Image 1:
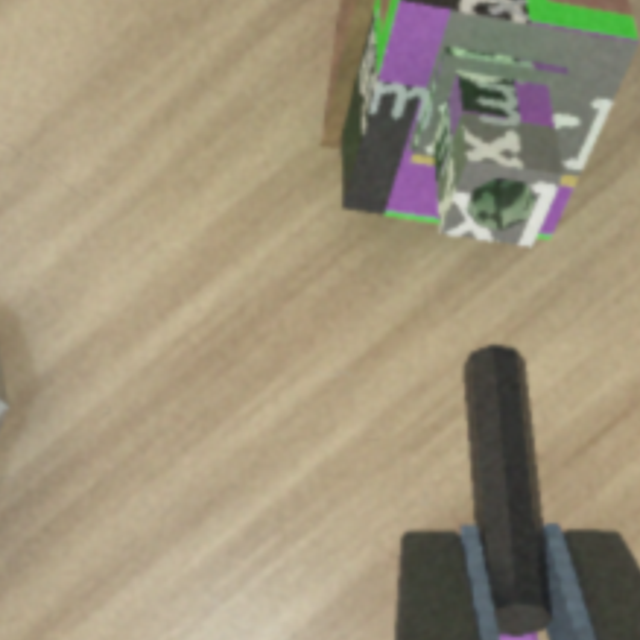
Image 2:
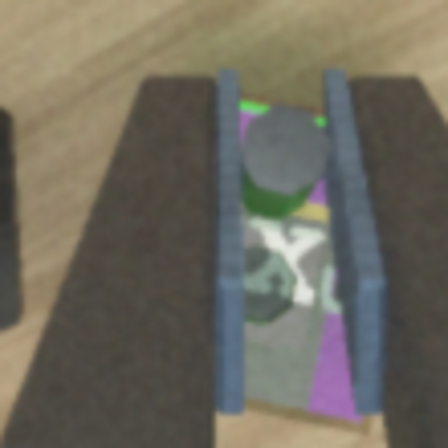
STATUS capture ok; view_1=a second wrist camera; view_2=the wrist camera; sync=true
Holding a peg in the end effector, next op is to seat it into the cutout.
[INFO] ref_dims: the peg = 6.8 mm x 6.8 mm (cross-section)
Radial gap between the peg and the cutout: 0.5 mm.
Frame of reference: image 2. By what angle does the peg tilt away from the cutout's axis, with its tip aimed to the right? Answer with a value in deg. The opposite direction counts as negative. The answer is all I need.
-1
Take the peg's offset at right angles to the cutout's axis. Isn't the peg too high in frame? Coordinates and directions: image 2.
Yes
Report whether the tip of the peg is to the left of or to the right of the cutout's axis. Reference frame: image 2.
right
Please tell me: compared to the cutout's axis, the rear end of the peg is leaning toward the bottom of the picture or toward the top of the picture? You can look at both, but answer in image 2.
up
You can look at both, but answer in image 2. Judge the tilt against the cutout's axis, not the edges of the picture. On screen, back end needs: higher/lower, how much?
Lower, 2°
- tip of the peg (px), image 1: (494, 363)
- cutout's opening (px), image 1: (500, 204)
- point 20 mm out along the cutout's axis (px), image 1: (516, 329)
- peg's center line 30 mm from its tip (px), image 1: (514, 588)
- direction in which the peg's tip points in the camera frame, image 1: [0.00, -0.82, 0.57]
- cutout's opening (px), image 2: (258, 285)
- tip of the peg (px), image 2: (272, 184)
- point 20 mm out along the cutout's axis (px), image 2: (260, 287)
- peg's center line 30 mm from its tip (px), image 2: (283, 153)
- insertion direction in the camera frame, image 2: [0.01, 0.17, 0.99]
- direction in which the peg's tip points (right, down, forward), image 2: [0.00, 0.20, 0.98]
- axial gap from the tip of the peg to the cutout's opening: 16.4 mm
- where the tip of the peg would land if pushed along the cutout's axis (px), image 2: (269, 191)
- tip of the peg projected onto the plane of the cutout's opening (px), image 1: (482, 264)
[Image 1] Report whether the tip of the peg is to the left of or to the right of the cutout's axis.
left
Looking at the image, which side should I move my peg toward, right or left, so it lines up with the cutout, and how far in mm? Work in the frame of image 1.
Right, 3.0 mm
